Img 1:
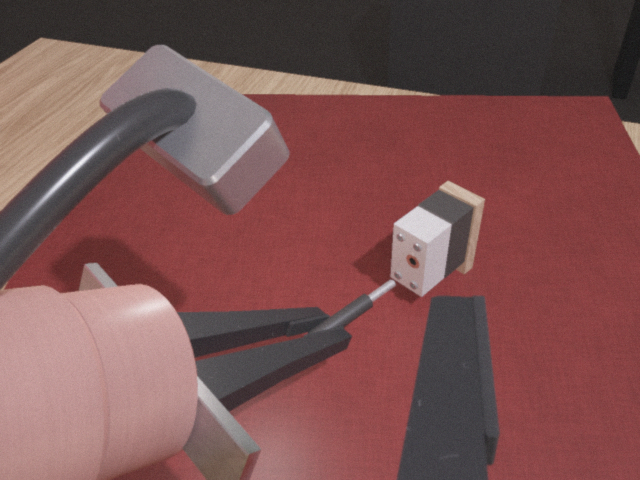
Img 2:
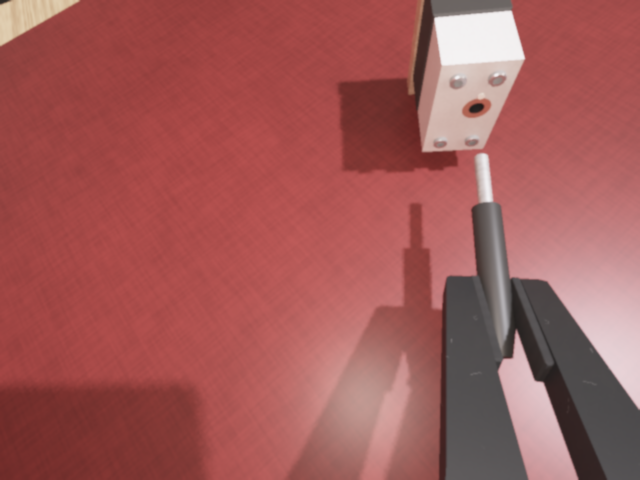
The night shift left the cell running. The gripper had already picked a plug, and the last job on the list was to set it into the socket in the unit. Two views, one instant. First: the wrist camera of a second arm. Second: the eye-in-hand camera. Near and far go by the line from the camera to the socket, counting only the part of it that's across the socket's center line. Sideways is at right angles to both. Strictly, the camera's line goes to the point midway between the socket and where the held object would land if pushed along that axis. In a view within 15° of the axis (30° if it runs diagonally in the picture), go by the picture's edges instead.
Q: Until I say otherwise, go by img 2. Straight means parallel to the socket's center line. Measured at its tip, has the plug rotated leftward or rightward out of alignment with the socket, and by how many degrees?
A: Rightward, 3.5°
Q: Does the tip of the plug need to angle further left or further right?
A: Further left
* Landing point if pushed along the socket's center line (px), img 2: (473, 117)
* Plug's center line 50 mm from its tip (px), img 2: (497, 321)
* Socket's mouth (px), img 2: (476, 108)
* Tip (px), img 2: (480, 156)
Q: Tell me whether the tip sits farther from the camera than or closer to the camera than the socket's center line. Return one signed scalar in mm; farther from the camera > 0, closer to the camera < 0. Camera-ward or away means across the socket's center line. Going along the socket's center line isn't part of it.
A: 3.8
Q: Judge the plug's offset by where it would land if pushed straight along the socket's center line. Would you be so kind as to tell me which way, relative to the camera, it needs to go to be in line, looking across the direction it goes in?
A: Toward the camera
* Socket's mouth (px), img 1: (412, 261)
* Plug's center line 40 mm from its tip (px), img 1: (333, 324)
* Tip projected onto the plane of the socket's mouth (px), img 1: (412, 267)
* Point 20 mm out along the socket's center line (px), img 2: (486, 161)
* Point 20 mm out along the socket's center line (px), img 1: (387, 281)
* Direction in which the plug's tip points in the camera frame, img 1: [0.75, -0.46, 0.47]
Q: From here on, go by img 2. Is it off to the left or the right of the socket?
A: left
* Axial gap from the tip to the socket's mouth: 15.1 mm
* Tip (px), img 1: (393, 282)
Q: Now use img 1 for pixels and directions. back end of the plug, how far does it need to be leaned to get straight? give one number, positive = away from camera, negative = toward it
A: -2.1°
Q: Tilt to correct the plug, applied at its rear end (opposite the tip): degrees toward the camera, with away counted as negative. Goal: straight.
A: 2.1°
